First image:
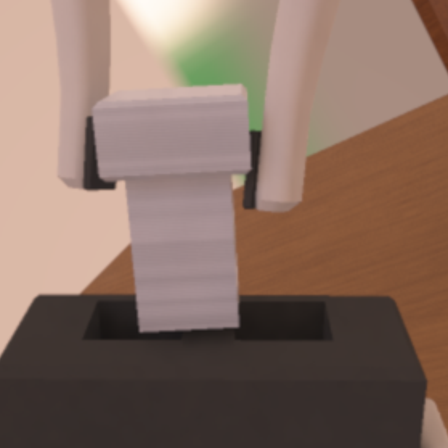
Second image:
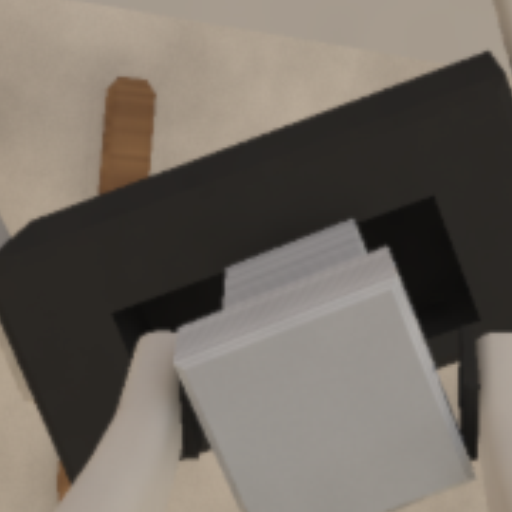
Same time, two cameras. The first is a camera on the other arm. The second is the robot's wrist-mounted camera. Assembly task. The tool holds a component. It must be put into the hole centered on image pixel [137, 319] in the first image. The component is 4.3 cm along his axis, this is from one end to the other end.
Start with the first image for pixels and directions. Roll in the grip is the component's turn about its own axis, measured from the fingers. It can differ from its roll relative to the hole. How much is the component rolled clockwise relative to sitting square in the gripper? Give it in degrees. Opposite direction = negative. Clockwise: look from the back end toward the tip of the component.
-21
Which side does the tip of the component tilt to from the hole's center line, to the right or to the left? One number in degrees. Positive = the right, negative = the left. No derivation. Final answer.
3
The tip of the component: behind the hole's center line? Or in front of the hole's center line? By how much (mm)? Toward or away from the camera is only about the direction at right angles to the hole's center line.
3 mm in front
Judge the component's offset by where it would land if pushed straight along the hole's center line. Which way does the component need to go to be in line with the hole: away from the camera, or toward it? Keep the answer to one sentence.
It needs to go away from the camera.
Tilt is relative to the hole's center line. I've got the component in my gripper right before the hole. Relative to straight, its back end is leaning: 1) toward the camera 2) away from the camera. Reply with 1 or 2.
2
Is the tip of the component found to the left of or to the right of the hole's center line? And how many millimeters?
11 mm right
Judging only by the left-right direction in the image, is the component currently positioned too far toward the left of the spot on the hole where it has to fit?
No
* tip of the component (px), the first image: (191, 312)
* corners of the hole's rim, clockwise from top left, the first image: (97, 300), (187, 300), (181, 340), (81, 339)
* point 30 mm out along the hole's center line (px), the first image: (129, 176)
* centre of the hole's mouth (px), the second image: (393, 281)
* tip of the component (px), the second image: (314, 303)
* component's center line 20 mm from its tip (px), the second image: (320, 353)
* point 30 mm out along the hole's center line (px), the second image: (394, 342)
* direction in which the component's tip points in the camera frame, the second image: [-0.07, -0.24, 0.97]
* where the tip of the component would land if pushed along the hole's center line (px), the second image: (315, 299)
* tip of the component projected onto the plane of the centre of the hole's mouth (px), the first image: (192, 322)
